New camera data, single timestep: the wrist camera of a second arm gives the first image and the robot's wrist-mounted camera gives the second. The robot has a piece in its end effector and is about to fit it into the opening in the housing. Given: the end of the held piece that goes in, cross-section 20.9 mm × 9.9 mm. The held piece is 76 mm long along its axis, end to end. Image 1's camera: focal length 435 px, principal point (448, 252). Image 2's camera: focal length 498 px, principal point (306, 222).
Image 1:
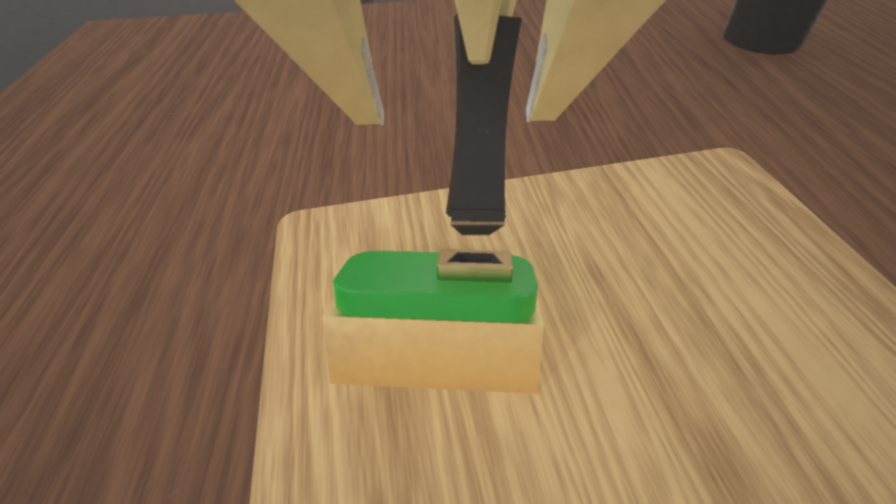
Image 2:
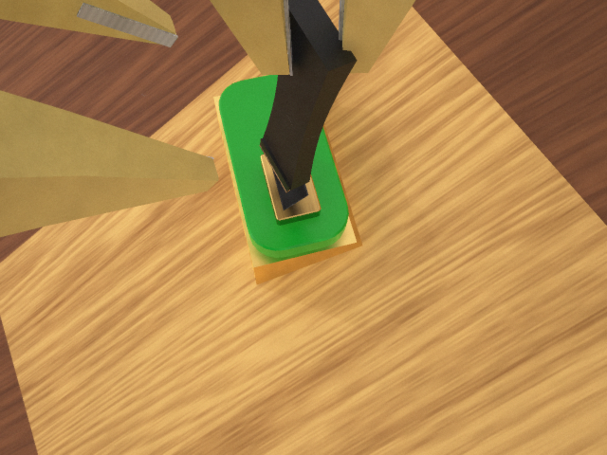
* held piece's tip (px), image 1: (474, 233)
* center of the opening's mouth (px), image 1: (474, 257)
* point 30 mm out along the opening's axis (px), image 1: (476, 184)
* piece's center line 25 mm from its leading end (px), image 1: (478, 168)
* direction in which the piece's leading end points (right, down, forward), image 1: [-0.04, 0.96, 0.27]
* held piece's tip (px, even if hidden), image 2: (283, 169)
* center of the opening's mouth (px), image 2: (290, 181)
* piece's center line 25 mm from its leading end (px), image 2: (291, 136)
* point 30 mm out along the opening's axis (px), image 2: (290, 145)
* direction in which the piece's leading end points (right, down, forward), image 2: [-0.15, 0.33, 0.93]
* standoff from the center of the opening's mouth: 11.2 mm
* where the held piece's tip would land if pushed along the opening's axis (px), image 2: (283, 181)
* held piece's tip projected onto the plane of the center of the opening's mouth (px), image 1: (473, 260)
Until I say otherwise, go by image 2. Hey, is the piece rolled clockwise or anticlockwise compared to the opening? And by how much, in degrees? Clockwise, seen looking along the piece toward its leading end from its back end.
14.3 degrees anticlockwise
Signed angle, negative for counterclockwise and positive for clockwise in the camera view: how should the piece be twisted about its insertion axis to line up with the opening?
14.3°
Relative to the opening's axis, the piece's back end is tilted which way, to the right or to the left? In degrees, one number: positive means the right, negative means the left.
+6.8
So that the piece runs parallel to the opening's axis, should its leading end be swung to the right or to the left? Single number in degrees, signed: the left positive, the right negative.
-6.8
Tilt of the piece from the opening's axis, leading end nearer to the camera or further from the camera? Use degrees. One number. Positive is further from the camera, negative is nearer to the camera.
+0.3
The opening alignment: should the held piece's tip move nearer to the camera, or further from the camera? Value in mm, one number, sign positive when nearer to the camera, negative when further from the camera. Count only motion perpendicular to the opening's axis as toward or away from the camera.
-0.1
